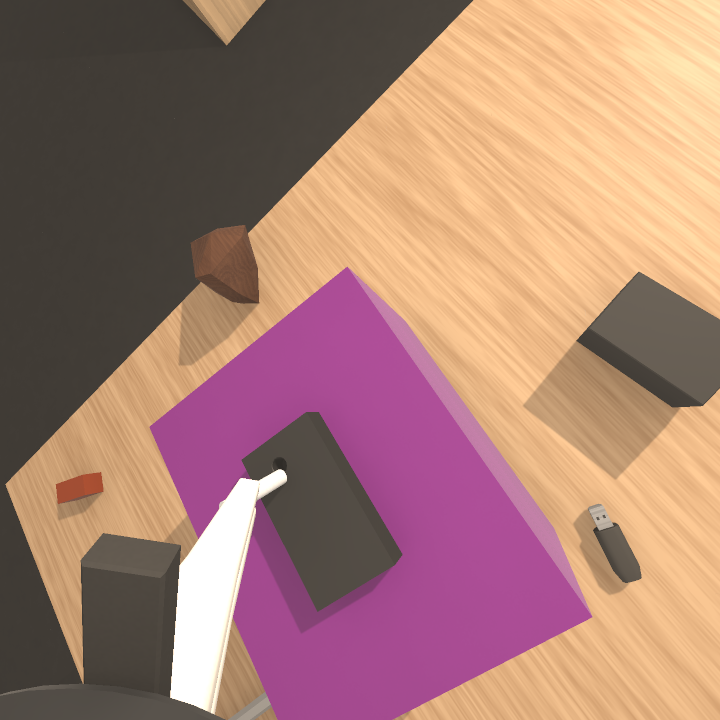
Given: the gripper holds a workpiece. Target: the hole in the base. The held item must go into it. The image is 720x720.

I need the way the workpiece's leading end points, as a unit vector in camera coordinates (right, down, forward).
[0.52, -0.17, 0.84]
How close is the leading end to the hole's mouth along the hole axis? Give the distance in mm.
1 mm
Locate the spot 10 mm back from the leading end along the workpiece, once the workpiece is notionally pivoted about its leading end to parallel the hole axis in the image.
(268, 480)
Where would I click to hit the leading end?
(281, 476)
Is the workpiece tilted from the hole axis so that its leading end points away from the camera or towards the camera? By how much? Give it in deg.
17° towards
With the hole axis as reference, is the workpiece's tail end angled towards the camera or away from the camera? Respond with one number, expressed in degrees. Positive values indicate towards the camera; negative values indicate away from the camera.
-17
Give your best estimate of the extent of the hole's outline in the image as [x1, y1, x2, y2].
[272, 457, 286, 474]
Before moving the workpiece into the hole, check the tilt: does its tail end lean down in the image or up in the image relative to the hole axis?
Down
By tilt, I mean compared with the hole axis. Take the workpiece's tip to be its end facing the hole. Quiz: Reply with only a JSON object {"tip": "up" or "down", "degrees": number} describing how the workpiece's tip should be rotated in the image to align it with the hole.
{"tip": "down", "degrees": 12}
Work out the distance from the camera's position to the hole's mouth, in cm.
18.1 cm
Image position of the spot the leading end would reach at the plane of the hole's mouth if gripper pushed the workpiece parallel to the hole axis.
(282, 476)
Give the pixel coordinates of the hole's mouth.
(279, 465)
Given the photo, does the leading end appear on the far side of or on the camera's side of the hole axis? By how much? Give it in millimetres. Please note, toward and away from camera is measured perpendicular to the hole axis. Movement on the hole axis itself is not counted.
1 mm to the camera's side
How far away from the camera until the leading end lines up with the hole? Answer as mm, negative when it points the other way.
1
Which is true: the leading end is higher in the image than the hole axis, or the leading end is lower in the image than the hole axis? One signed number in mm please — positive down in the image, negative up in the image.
4
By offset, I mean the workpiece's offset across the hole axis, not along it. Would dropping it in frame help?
No
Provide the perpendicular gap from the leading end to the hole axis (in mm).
5
